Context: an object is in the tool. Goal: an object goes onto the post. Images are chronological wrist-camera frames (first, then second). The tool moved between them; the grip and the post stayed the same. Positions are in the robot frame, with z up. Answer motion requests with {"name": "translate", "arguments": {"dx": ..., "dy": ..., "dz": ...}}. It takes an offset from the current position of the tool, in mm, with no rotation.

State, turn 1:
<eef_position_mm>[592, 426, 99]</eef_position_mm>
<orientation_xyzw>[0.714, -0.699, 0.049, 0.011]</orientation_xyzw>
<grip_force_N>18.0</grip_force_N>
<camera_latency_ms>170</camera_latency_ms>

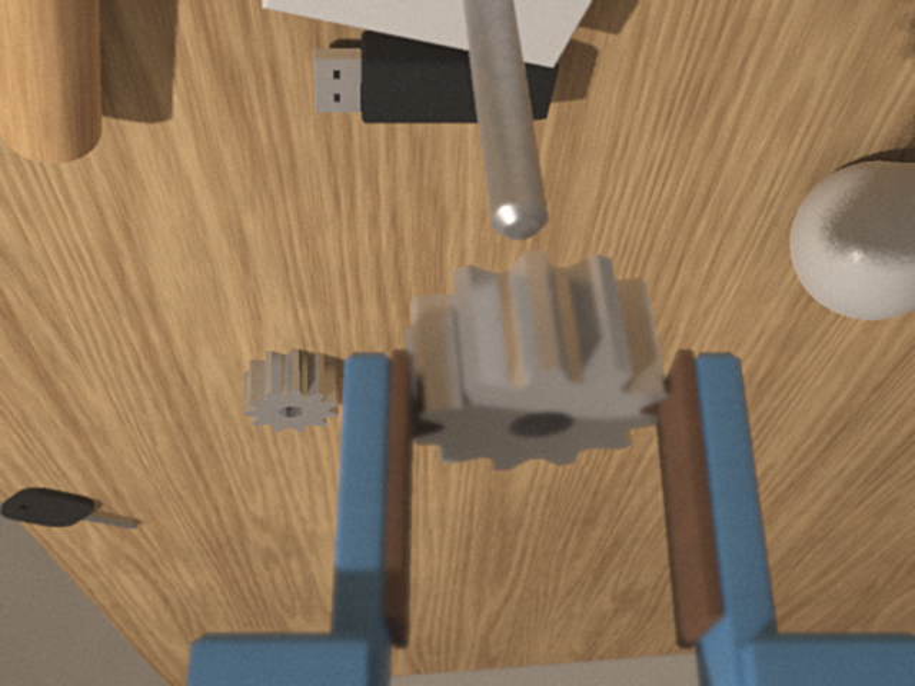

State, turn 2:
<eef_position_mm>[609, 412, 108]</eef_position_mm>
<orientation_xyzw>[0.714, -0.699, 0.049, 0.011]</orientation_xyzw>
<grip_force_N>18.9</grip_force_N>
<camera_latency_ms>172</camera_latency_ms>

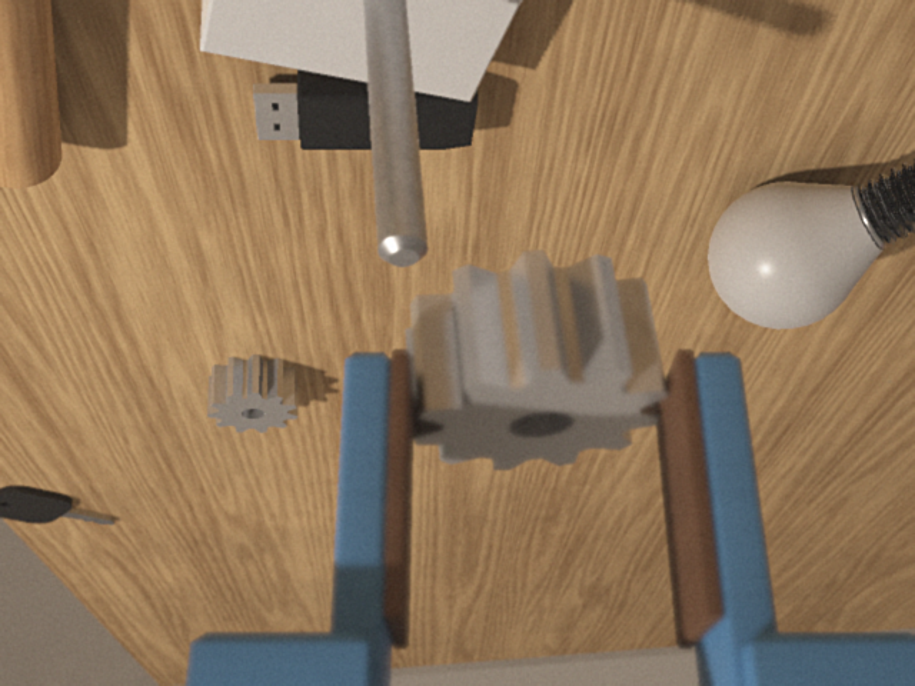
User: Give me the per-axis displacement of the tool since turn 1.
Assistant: [17, -14, 9]
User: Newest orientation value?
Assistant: [0.714, -0.699, 0.049, 0.011]
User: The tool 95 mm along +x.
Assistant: {"name": "translate", "arguments": {"dx": 95, "dy": 0, "dz": 0}}
